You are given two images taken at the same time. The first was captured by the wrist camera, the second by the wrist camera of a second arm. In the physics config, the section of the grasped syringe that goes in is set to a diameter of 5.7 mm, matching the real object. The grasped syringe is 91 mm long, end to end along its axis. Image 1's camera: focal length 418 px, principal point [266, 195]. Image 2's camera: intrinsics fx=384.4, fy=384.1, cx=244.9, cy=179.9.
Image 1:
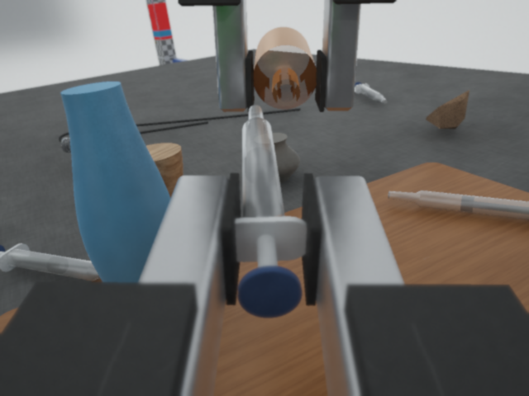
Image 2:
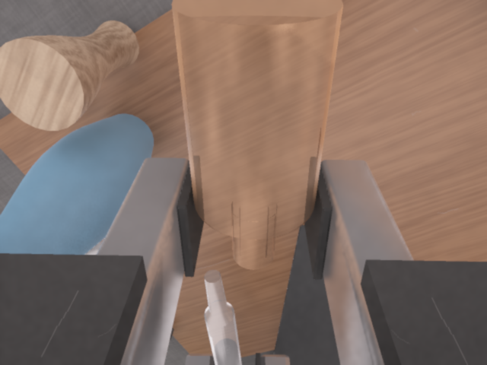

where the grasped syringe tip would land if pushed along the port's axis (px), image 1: [256, 99]
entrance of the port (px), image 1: [286, 93]
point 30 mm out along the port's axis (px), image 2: [252, 320]
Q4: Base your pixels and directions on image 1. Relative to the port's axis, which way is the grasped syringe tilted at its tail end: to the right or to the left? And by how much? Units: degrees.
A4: 3.6° right
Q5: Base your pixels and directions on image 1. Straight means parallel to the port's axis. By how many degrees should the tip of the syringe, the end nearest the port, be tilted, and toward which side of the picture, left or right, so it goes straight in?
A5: 3.6° to the right
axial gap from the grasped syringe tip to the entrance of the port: 12.5 mm
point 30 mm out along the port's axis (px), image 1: [289, 123]
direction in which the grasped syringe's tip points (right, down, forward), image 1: [-0.05, -0.53, 0.85]
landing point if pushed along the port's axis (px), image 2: [209, 245]
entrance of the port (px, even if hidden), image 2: [253, 253]
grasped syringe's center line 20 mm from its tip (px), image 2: [220, 317]
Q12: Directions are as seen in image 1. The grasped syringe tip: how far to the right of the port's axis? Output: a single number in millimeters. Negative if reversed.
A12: -11.4
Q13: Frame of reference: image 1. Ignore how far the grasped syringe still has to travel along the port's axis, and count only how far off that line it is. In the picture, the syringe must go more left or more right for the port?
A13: More right
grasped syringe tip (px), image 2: [212, 276]
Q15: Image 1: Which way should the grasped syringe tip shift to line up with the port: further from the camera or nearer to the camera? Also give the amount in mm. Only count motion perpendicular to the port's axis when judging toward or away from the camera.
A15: 2.5 mm nearer
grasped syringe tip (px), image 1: [255, 111]
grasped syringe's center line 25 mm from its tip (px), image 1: [257, 139]
